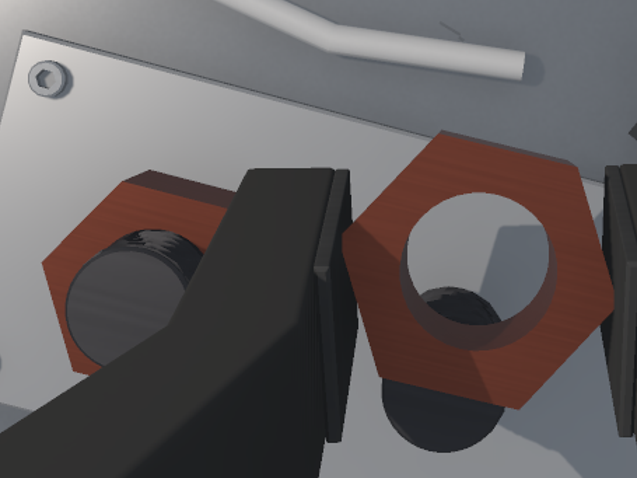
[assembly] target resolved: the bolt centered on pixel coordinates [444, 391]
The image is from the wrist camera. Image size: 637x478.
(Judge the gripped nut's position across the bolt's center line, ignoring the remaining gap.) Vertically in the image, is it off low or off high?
High

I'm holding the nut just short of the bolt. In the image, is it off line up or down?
up

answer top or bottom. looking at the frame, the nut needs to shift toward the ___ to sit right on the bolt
bottom

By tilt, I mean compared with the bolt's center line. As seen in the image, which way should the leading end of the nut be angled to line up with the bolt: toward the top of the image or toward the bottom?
top

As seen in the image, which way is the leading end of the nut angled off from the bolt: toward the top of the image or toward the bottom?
bottom

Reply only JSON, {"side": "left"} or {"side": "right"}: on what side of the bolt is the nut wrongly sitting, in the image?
{"side": "right"}

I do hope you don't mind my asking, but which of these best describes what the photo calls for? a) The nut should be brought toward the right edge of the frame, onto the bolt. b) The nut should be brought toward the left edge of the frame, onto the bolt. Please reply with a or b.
b
